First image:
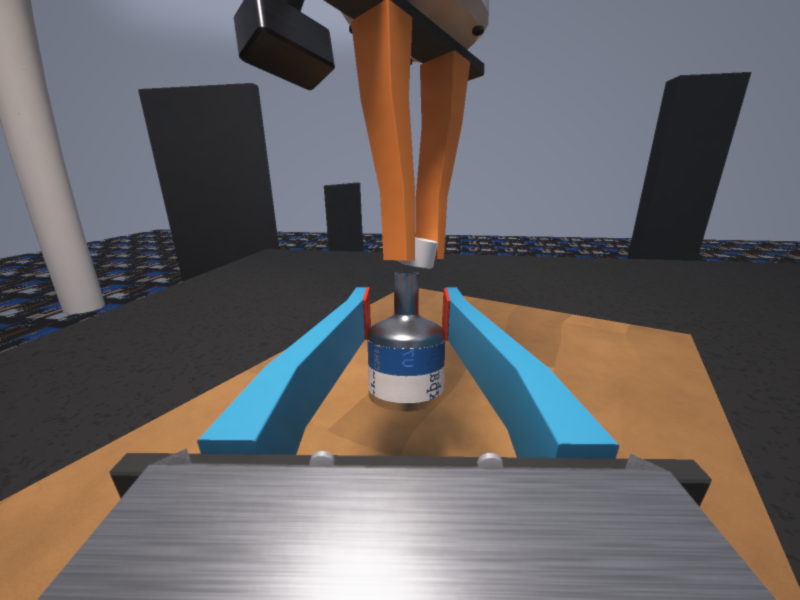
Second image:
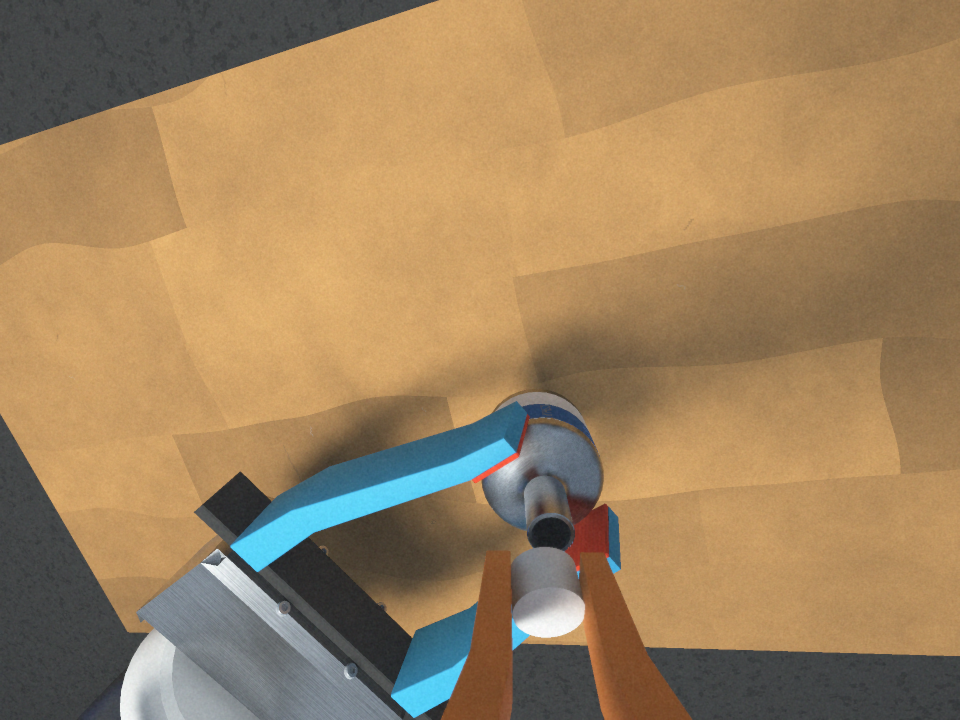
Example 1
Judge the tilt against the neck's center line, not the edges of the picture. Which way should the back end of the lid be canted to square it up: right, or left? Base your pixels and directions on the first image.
It should be canted left.
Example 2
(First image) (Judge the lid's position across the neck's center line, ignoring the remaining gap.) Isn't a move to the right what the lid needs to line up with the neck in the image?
No
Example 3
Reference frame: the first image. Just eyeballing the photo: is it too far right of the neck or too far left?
It's too far right.
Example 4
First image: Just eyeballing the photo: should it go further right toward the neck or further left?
It should go further left.
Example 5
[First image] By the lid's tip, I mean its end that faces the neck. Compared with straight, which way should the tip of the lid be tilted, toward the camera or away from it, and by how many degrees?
Toward the camera, 4°
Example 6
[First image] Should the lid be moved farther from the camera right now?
Yes
